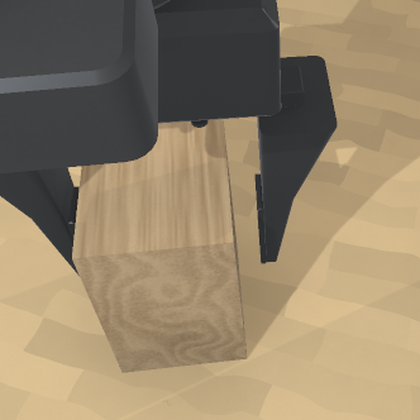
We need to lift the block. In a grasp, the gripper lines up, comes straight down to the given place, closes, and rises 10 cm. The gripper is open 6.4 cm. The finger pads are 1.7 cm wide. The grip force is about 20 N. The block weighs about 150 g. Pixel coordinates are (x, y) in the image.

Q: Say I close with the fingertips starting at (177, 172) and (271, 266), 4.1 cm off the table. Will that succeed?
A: No.
